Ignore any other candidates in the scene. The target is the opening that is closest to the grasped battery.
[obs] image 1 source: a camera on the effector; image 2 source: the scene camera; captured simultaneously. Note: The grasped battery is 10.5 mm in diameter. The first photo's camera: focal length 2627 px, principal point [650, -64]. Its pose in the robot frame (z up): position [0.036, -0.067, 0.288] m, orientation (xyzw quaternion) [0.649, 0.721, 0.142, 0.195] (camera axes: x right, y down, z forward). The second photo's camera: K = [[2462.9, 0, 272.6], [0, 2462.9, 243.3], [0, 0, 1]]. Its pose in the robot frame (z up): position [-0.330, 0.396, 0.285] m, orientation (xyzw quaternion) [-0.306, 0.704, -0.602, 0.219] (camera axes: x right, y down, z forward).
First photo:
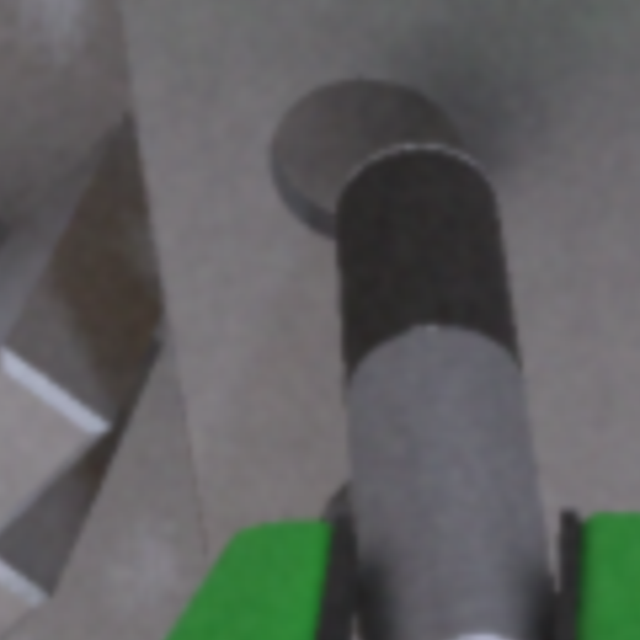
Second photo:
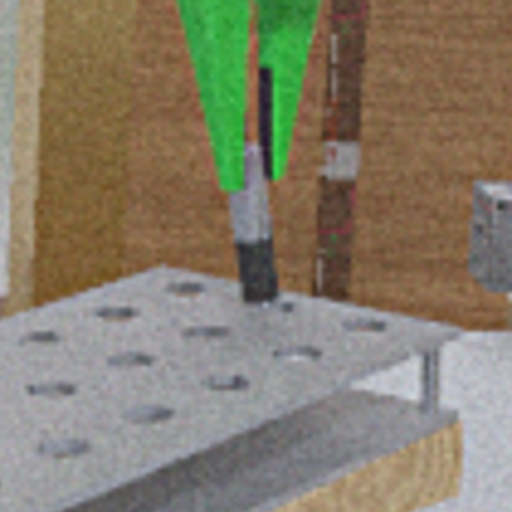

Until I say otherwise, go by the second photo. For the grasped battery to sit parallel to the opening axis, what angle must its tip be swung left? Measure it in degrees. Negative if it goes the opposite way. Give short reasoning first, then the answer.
Tip at [261, 299]
30 mm back along its center line: [247, 197]
If it were straight, that would be at [261, 194]
The difference has a component of 13.6 px left
At about 3.65 px/mm, that's 13.6 / 3.65 = 3.7 mm
Its back end leans asin(3.7 / 30) = 7° that way, so its tip points right
Answer: 7
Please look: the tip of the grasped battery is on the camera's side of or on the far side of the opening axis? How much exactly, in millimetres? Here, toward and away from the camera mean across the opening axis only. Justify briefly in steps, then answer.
The second photo: tip at [261, 299], opening at [273, 306]
The first photo: tip at [415, 208], opening at [368, 164]
Let g be the gap along the axis, d the offset away from the second photo's camera, and s the offset to the right in the second photo
s ≈ -3.4 mm
In the second photo it looks 2.0 mm out along the axis: 0.96 g + 0.28 d = 2.0
In the first photo it looks 3.5 mm across the axis (right is positive): -0.63 d - 0.78 s = 3.5
Solving: g = 2.5 mm, d = -1.3 mm
Answer: Camera's side, 1.3 mm
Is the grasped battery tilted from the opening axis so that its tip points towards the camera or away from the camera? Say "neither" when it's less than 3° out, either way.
Away
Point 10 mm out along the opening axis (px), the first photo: [352, 250]
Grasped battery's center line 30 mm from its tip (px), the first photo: [449, 528]
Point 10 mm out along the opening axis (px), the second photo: [273, 272]
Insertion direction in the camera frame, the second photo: [0.00, 0.97, 0.26]
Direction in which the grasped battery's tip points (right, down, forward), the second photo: [0.12, 0.94, 0.33]
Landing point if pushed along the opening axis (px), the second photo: [261, 308]
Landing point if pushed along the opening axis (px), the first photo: [419, 187]
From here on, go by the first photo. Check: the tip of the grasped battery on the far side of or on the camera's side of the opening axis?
Far side
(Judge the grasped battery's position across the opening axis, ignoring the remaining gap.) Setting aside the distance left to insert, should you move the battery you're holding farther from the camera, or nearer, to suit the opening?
Nearer
